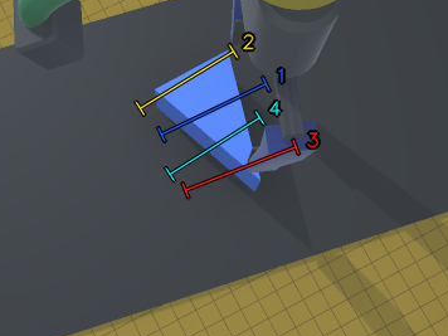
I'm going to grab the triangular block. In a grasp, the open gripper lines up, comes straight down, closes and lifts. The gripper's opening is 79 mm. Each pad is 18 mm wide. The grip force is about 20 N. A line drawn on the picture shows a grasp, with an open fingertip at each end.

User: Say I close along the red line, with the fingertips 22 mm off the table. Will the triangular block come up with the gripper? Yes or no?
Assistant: Yes
